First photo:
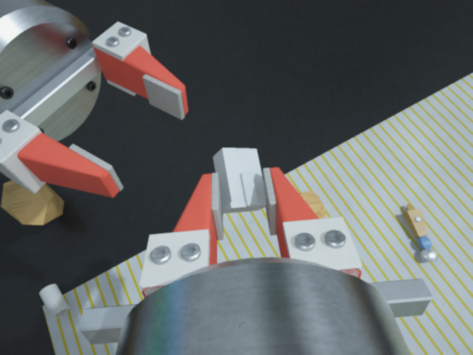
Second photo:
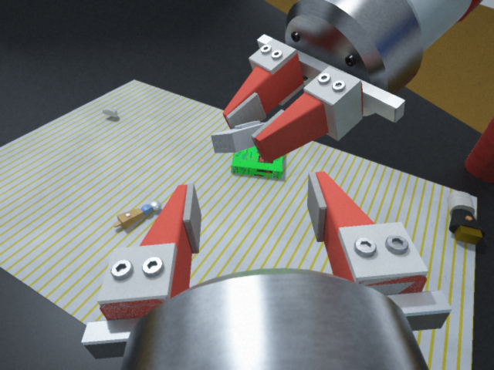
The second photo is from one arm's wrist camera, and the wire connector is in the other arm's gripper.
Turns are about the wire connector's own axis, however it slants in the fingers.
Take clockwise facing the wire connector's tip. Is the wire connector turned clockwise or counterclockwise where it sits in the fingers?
Counterclockwise
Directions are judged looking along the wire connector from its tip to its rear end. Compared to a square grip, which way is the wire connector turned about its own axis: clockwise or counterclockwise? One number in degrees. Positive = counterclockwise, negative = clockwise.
+30
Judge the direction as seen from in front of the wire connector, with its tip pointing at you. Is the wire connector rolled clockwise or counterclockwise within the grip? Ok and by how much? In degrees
Counterclockwise, 30 degrees
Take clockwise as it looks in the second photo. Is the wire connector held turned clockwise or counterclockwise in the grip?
Counterclockwise
